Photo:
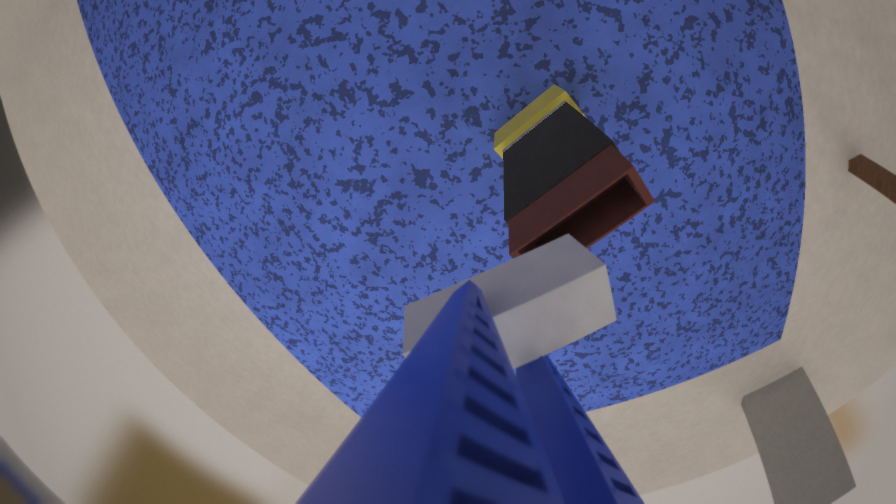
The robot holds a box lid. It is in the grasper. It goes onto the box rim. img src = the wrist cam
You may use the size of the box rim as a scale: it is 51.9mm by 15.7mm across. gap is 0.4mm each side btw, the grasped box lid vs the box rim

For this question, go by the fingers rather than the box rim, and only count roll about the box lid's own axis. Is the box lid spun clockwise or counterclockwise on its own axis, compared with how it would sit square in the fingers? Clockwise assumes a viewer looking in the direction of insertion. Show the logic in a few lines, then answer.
Across its leading end, its midline runs from (418, 327) to (575, 258)
Square in the fingers, that would run from (435, 346) to (562, 234)
So it's rolled about 20° clockwise
So: Clockwise
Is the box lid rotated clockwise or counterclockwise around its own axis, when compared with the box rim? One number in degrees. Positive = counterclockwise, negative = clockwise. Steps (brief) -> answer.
Across its leading end, its midline runs from (418, 327) to (575, 258)
Matched to the box rim, that would run from (435, 346) to (562, 234)
So it's rolled about 21° clockwise
So: -21
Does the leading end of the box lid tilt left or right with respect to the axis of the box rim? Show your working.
Leading end at (497, 294)
20 mm back along its center line: (513, 330)
If it were straight, that would be at (495, 341)
The difference has a component of 20.0 px right
At about 3.73 px/mm, that's 20.0 / 3.73 = 5.4 mm
Its tail end leans asin(5.4 / 20) = 16° that way, so its leading end points left
So: Left
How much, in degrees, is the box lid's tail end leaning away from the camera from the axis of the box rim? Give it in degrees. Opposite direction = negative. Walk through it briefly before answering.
If it were straight, the box lid would be seen about 40° from end-on
It's seen about 32° from end-on
Its tail end leans 40 - 32 = 8° toward the camera, so its leading end points away from the camera
So: -8
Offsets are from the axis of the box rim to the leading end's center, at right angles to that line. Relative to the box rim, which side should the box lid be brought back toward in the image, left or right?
Right
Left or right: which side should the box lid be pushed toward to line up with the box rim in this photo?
right
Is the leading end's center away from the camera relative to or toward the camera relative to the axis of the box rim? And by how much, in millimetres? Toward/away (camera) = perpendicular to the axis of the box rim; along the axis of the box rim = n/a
Away, 8.0 mm
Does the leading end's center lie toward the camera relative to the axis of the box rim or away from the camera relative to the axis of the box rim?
Away
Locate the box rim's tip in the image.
(582, 228)
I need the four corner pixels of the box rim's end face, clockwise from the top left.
(508, 254), (633, 165), (655, 201), (535, 281)
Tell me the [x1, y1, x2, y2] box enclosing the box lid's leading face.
[404, 233, 581, 348]
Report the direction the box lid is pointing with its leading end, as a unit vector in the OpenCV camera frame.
[-0.10, -0.36, 0.93]
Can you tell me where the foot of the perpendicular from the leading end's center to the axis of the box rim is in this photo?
(593, 257)
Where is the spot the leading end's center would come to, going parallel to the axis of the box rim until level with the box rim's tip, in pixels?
(498, 262)
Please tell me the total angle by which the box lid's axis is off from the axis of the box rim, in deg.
17°
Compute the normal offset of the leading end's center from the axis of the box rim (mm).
31.8 mm
